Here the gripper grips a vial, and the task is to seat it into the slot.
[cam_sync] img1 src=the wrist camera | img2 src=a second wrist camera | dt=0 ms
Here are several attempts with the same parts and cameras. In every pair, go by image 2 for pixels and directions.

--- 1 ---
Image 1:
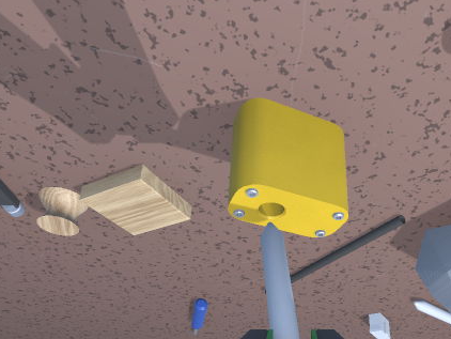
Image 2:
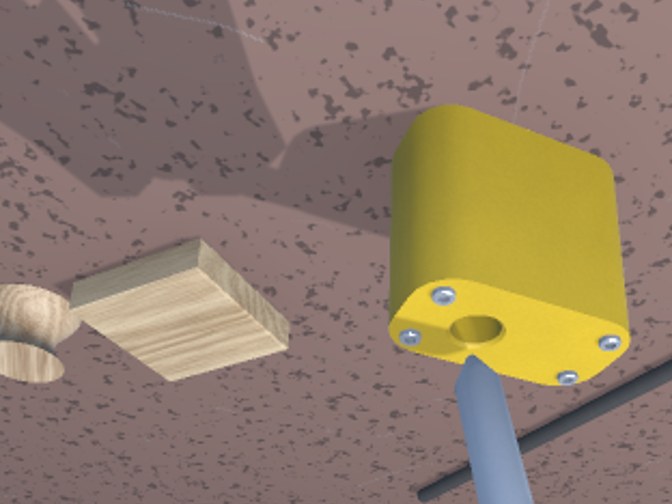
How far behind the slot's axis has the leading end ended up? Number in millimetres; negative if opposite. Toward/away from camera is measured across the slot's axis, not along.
4.9

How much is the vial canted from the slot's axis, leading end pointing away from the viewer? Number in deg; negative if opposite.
18.7

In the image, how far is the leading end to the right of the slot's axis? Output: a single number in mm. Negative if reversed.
-1.0

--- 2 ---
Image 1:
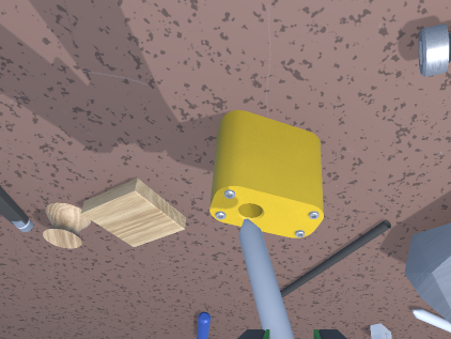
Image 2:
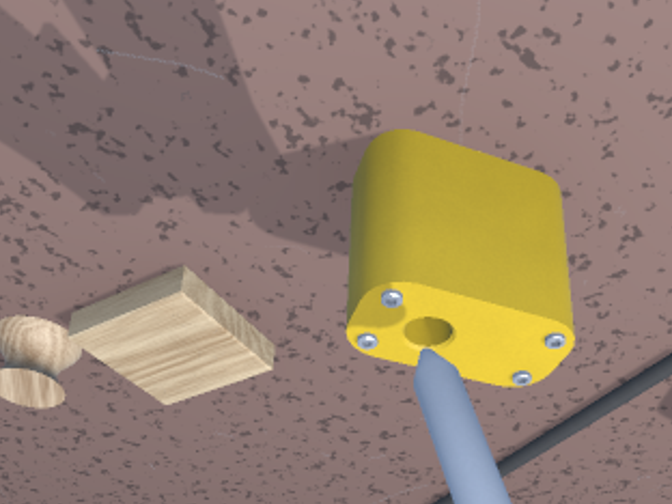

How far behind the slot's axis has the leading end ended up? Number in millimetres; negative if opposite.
-8.4

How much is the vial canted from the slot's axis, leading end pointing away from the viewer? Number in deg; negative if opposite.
12.5

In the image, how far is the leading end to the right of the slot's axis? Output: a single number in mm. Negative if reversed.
-0.5

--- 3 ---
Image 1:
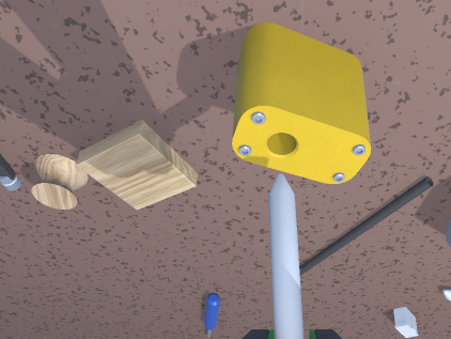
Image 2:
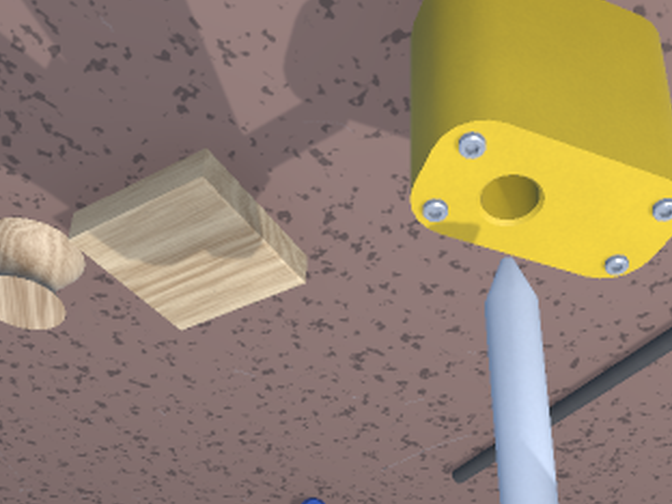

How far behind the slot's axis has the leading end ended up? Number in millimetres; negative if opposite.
4.6

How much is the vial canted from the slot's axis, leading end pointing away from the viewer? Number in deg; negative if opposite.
-9.5

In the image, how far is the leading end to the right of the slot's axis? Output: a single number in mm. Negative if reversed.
-1.1

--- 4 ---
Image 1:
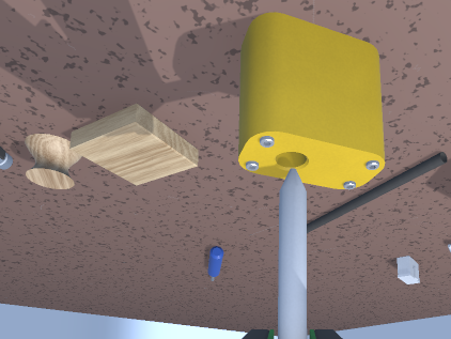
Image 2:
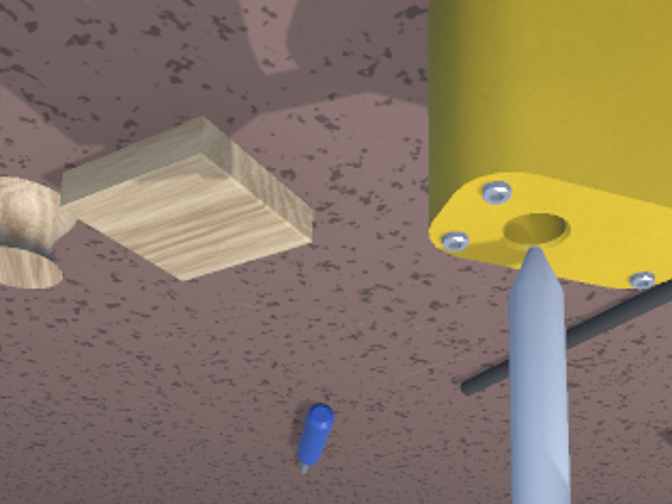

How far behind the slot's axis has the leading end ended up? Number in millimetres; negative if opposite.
5.2

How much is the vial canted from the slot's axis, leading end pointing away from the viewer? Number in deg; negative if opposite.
0.9

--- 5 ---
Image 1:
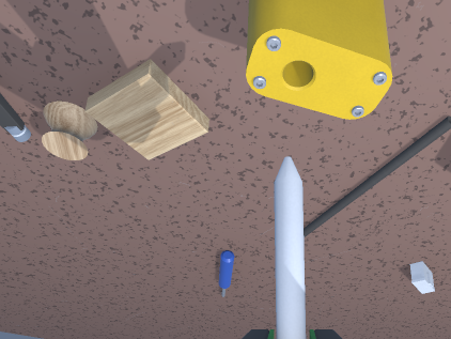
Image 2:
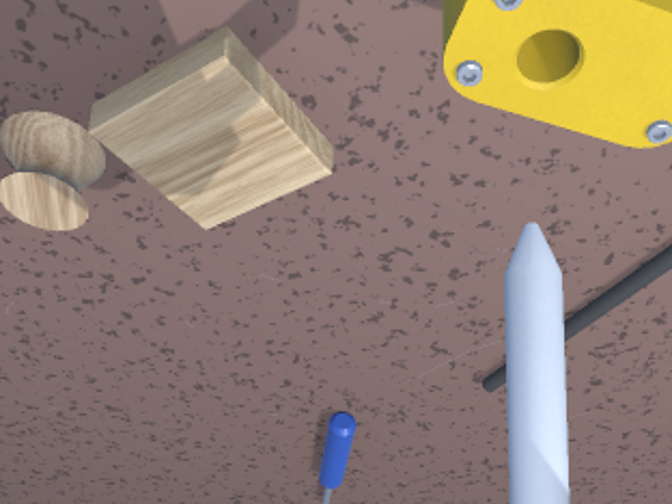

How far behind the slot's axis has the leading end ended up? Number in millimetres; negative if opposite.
5.1

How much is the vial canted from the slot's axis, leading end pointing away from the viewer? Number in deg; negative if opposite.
-15.9

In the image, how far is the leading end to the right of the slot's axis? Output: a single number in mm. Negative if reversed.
-4.6

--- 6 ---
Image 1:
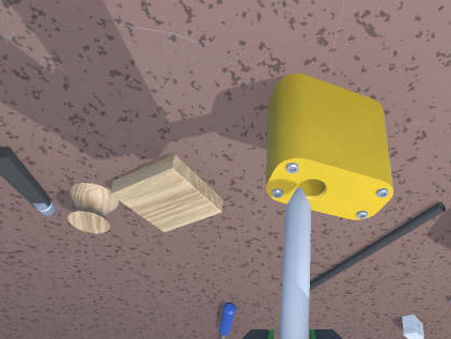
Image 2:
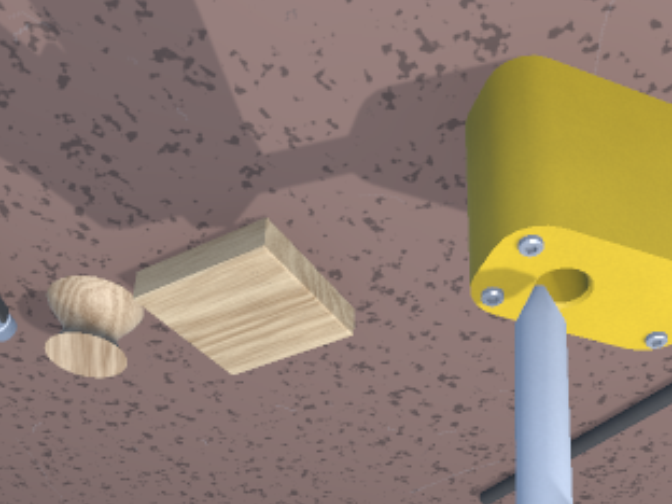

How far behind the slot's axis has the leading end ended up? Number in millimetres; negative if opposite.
-4.2

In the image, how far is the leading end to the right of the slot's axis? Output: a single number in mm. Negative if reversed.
-4.1
